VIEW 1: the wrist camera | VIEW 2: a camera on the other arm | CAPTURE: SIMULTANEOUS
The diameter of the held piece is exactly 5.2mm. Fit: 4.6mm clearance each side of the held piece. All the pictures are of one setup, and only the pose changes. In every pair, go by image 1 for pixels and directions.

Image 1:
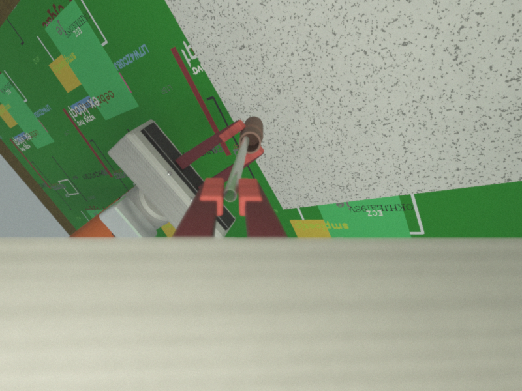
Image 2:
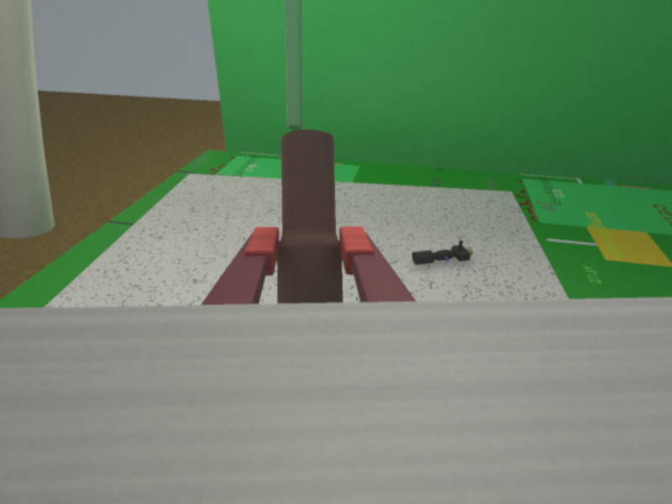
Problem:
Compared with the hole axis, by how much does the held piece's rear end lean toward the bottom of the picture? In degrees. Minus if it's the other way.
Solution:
0
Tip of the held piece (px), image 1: [245, 139]
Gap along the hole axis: 3.7 mm

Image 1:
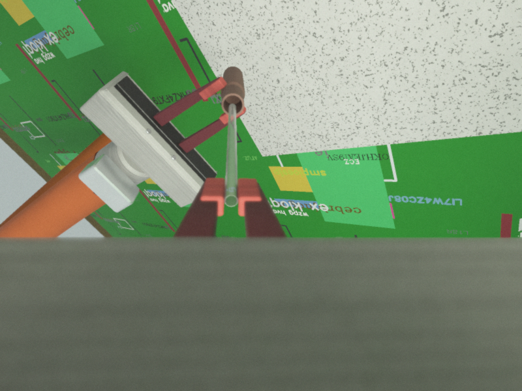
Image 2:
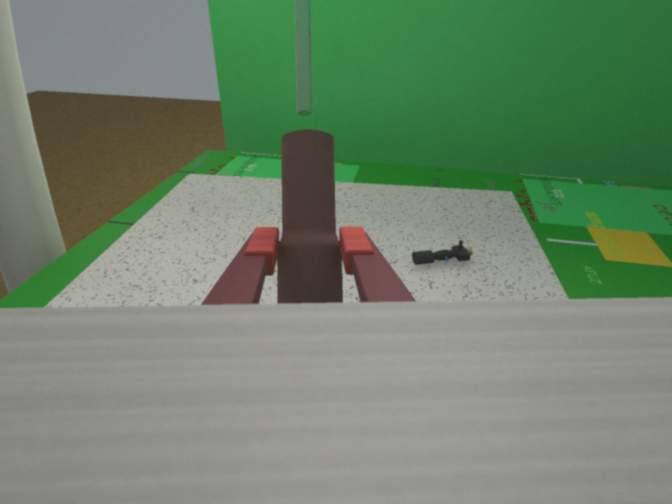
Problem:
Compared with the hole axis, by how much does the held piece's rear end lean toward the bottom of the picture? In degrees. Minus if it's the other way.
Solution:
0
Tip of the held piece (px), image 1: [232, 107]
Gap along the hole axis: 9.0 mm

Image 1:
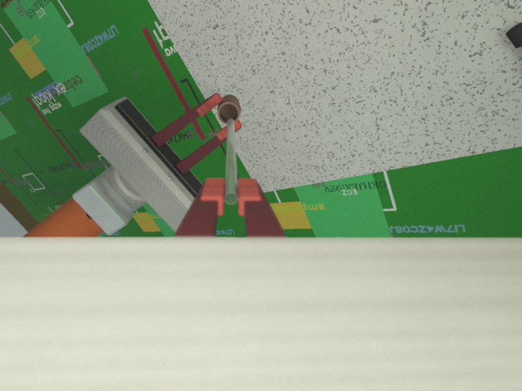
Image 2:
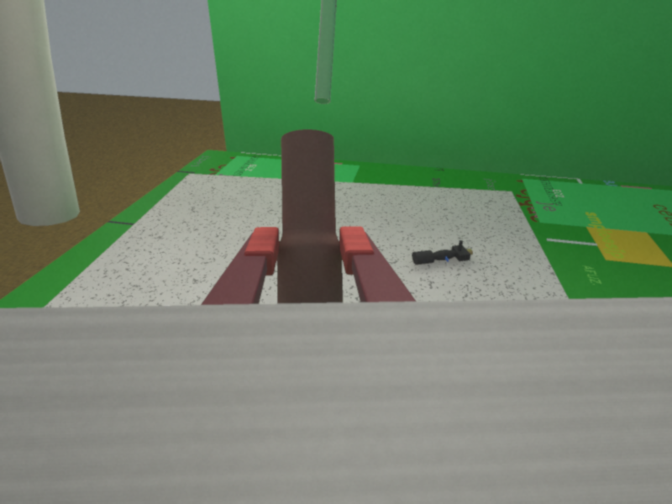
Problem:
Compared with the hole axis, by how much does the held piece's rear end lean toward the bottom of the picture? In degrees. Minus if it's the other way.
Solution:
6
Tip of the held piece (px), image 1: [230, 121]
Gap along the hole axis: 12.3 mm

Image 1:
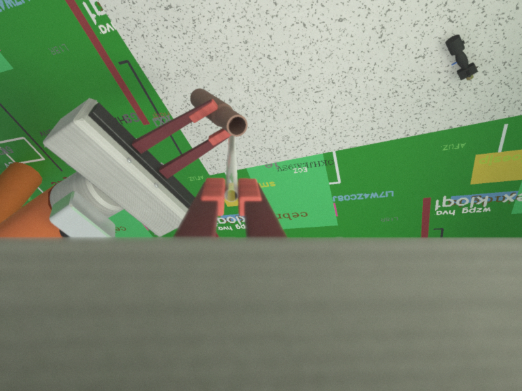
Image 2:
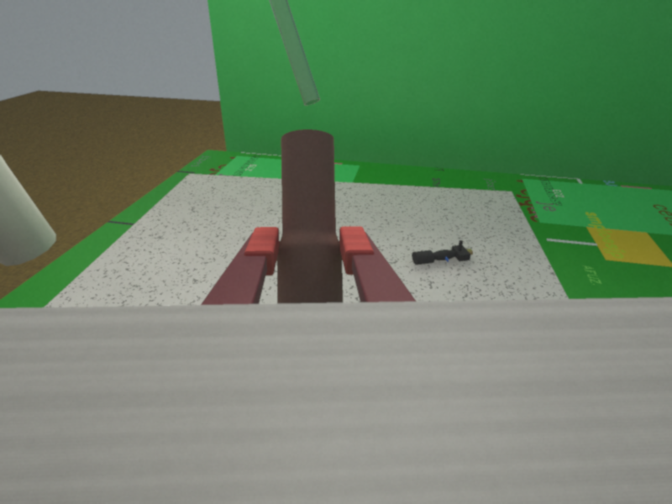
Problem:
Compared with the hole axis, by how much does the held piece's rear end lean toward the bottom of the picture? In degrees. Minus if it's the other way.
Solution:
-9
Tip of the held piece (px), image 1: [231, 138]
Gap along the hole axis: 8.1 mm

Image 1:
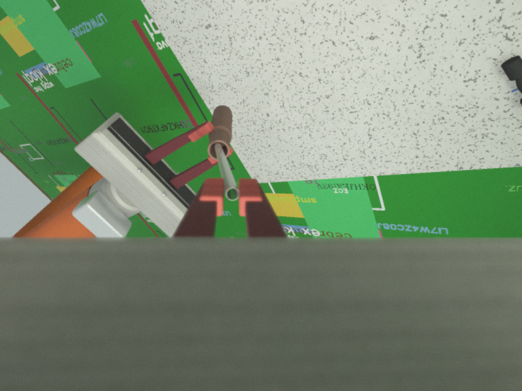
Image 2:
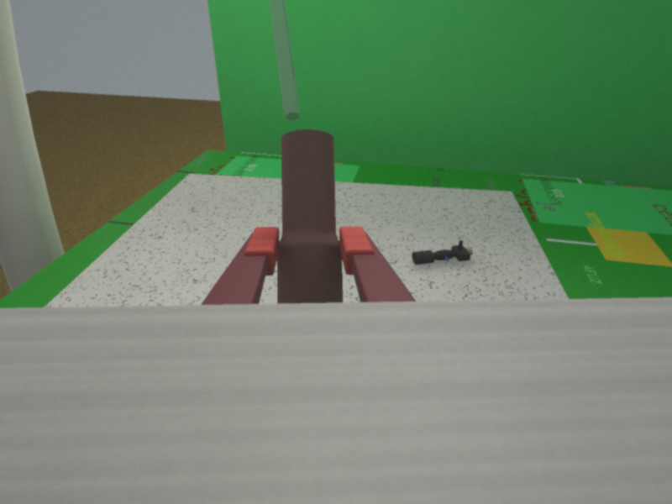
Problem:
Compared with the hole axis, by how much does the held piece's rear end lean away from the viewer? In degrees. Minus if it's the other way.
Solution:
-12
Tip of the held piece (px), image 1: [218, 147]
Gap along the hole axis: 9.4 mm
